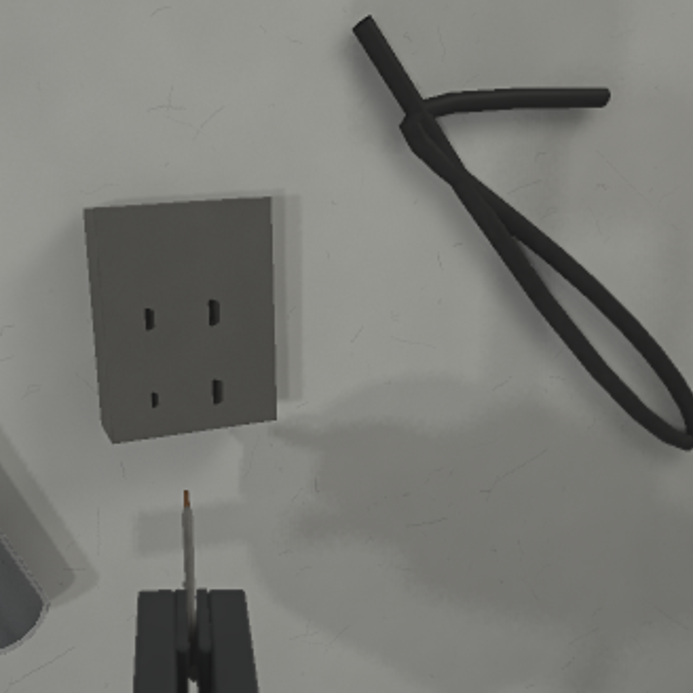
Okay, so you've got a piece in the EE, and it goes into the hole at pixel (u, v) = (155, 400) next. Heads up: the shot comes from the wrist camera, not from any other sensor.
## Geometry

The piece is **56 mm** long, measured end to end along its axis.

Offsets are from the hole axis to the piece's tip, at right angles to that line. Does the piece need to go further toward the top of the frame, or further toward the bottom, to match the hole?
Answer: Further toward the top
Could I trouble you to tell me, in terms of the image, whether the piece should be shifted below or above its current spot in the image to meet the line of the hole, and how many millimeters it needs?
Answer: Above, 19 mm
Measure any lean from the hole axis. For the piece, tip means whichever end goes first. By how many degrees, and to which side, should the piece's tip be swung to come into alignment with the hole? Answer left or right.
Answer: 15 degrees, left
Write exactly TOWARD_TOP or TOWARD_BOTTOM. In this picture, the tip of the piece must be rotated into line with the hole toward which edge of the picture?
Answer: TOWARD_BOTTOM
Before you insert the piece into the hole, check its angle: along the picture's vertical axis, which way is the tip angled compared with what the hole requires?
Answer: Up
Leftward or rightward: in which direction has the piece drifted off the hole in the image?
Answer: Rightward
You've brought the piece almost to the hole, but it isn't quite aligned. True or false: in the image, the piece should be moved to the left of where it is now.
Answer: True
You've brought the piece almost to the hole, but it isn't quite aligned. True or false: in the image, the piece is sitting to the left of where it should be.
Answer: False
